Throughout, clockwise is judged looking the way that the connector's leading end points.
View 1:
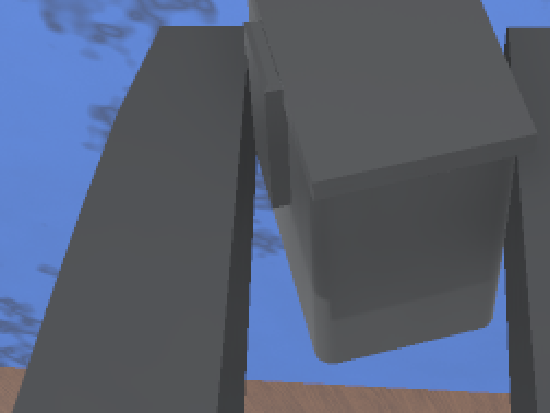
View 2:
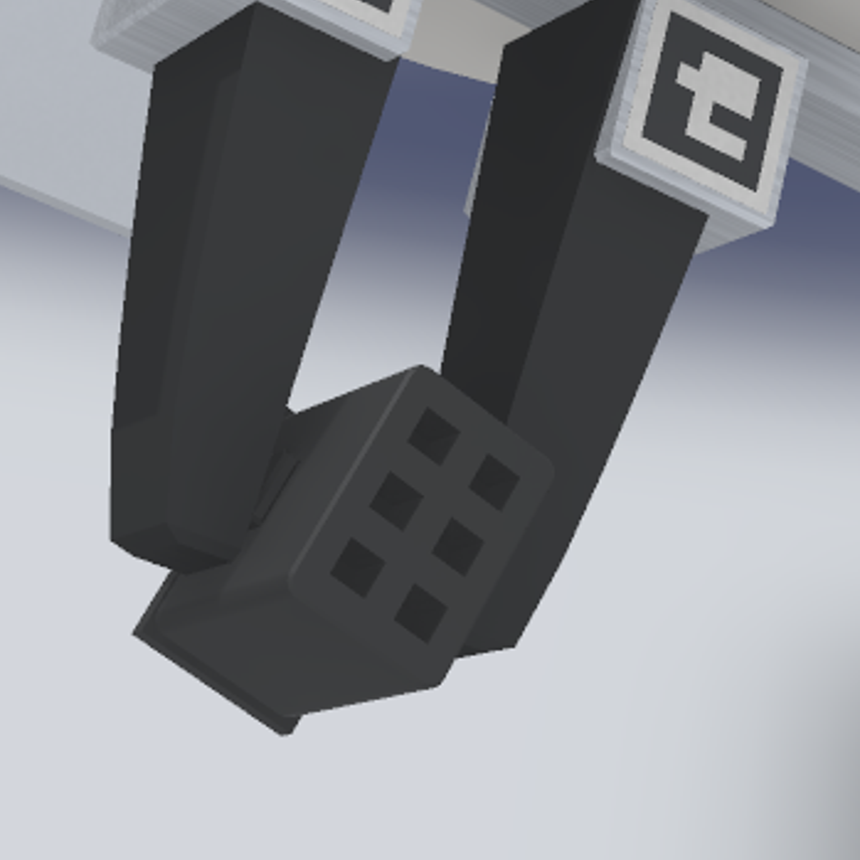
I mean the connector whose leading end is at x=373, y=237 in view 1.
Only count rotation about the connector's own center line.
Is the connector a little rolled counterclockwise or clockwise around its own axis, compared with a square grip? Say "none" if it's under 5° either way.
counterclockwise

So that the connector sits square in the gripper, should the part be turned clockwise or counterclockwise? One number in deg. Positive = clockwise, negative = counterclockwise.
16
